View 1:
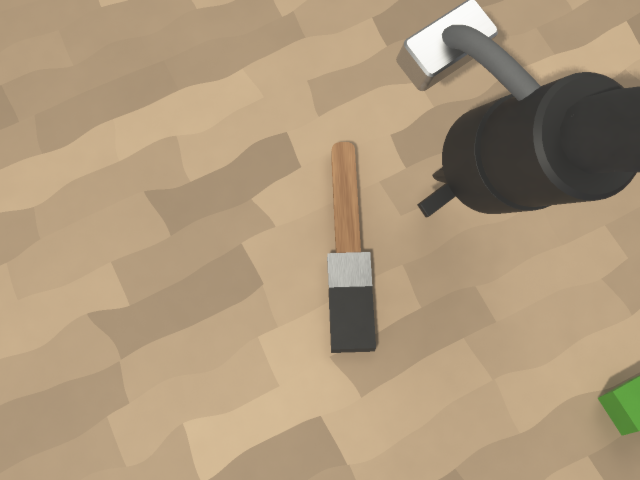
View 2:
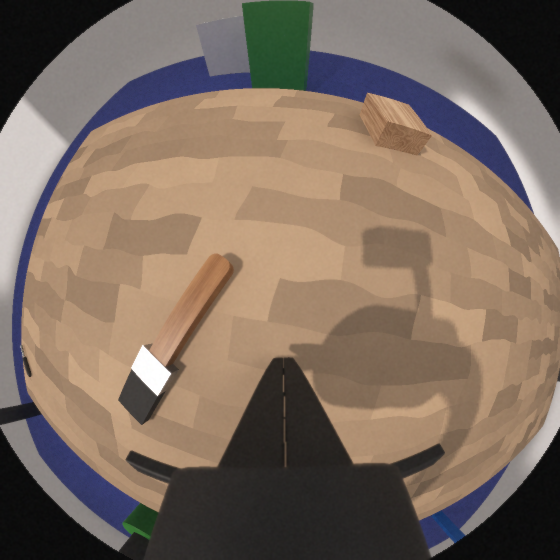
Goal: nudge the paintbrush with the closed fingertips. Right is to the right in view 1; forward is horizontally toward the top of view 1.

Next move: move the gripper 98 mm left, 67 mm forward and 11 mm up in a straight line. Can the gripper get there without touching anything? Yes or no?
Yes
